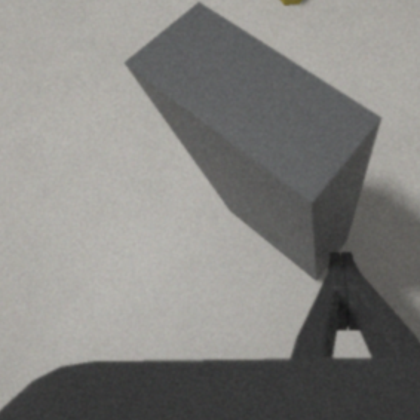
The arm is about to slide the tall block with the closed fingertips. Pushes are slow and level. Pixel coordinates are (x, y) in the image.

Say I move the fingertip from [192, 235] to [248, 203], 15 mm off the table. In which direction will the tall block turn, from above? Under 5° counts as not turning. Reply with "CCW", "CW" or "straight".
CW
